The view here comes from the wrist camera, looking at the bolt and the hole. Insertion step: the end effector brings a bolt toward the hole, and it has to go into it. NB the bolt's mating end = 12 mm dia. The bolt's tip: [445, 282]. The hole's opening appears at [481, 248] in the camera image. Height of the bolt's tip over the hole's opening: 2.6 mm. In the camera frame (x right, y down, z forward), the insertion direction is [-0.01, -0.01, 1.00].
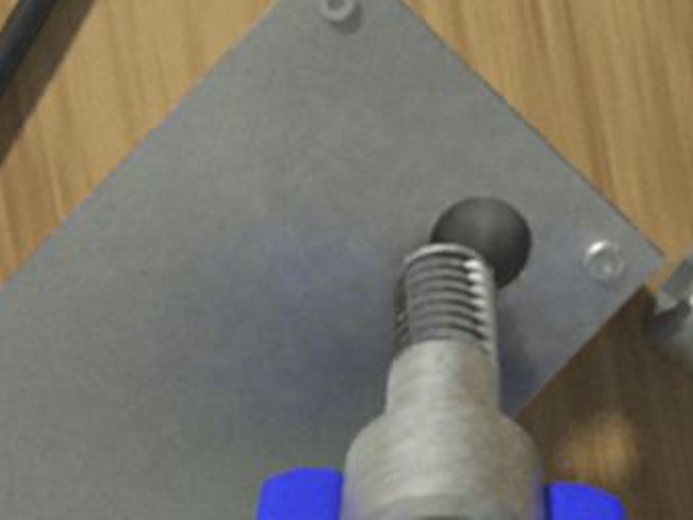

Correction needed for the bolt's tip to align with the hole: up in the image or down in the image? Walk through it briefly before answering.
Tip at [445, 282], hole at [481, 248]
Gap along the axis ≈ 2.6 mm
Pushed straight in, it lands at [445, 277]
Its miss has a component of 28.3 px down in the image
Scale that way ≈ 8.41 px/mm
Offset = 28.3 / 8.41 = 3.4 mm
Answer: Up

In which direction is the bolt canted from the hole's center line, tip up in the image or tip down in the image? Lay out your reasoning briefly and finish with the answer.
Tip at [445, 282]
30 mm back along its center line: [443, 493]
If it were straight, that would be at [448, 358]
The difference has a component of 148.0 px down in the image
At about 10.86 px/mm, that's 148.0 / 10.86 = 13.6 mm
Its back end leans asin(13.6 / 30) = 27° that way, so its tip points up in the image
Answer: Up

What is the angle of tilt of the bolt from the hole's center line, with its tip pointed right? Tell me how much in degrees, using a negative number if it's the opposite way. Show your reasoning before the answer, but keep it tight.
Tip at [445, 282]
30 mm back along its center line: [443, 493]
If it were straight, that would be at [448, 358]
The difference has a component of 4.9 px left
At about 10.89 px/mm, that's 4.9 / 10.89 = 0.4 mm
Its back end leans asin(0.4 / 30) = 1° that way, so its tip points right
Answer: 1

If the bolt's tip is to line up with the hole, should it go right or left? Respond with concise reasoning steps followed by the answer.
Tip at [445, 282], hole at [481, 248]
Gap along the axis ≈ 2.6 mm
Pushed straight in, it lands at [445, 277]
Its miss has a component of 36.4 px left
Scale that way ≈ 8.42 px/mm
Offset = 36.4 / 8.42 = 4.3 mm
Answer: Right

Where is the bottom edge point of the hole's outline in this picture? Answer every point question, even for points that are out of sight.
[481, 301]

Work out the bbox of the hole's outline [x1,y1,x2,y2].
[429, 196, 533, 300]

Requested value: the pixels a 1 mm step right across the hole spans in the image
8.4

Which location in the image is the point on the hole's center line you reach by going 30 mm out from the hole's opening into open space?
[494, 313]

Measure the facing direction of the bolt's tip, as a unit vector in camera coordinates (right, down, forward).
[0.01, -0.46, 0.89]
